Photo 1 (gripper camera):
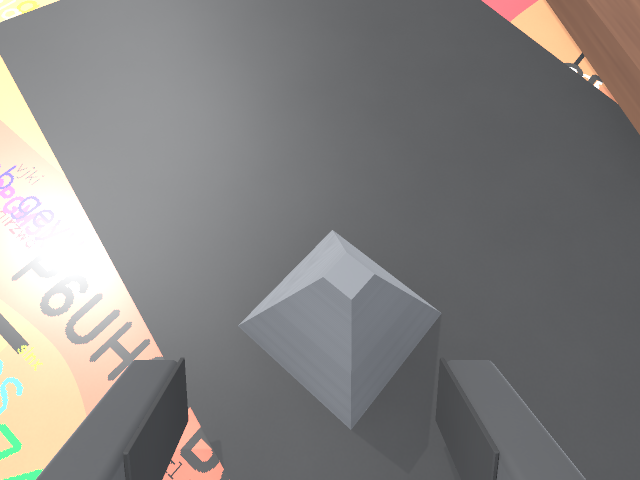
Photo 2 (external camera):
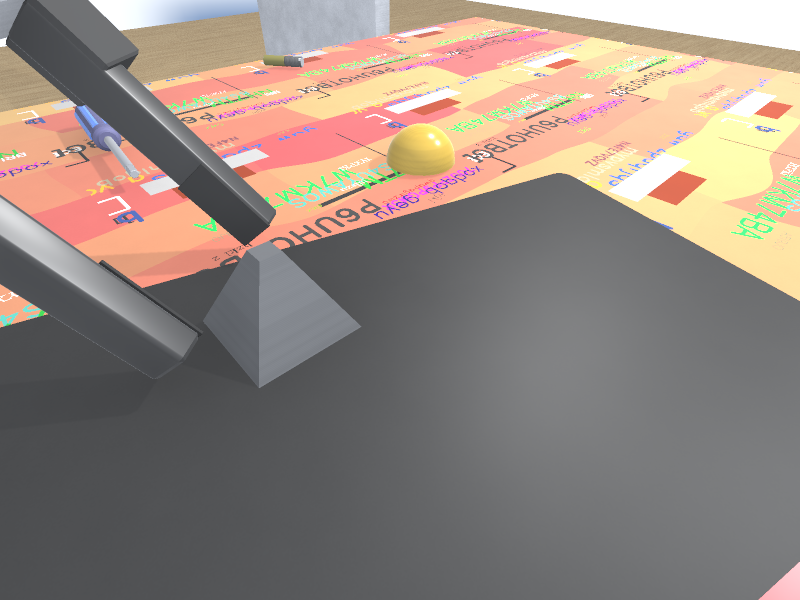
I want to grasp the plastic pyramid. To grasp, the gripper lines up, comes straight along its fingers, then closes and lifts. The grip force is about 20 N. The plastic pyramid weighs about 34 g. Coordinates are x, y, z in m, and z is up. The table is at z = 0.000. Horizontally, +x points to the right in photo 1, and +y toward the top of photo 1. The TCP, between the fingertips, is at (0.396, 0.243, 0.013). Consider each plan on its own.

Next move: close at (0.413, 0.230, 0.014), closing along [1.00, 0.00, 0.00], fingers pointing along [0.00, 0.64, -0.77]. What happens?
The fingers miss it, and close on air.

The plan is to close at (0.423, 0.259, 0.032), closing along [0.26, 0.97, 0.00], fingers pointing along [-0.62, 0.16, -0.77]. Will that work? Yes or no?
No

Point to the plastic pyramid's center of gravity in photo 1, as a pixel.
(342, 308)

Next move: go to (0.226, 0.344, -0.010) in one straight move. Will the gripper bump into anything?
Yes.
